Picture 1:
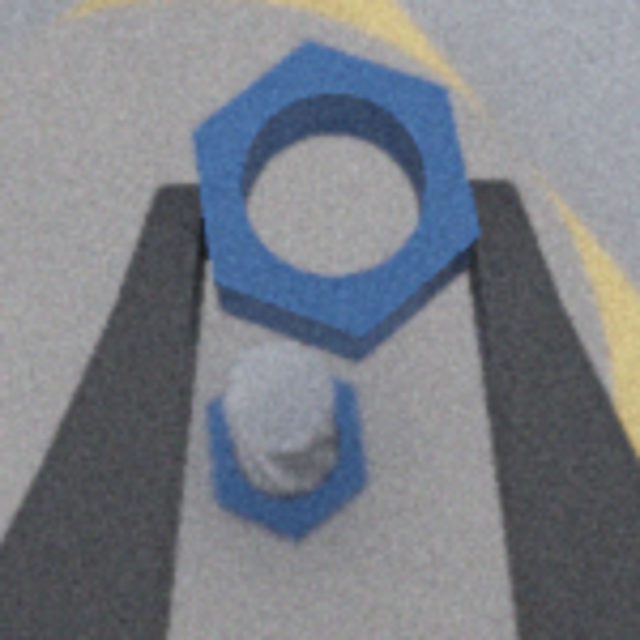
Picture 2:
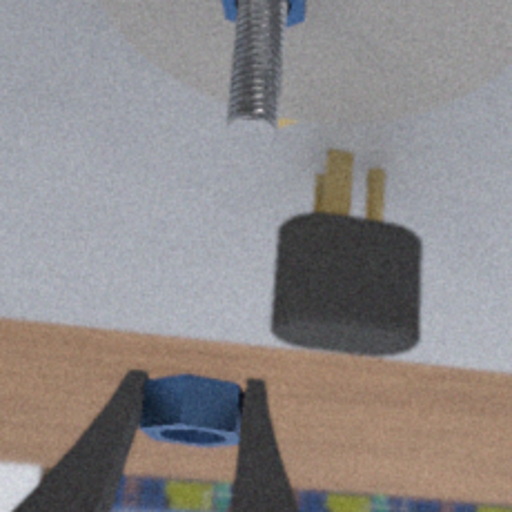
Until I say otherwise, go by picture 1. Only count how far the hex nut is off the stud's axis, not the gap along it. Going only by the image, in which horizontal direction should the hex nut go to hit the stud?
Leftward
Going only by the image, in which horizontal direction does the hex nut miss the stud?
Rightward
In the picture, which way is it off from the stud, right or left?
right
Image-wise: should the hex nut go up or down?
Down
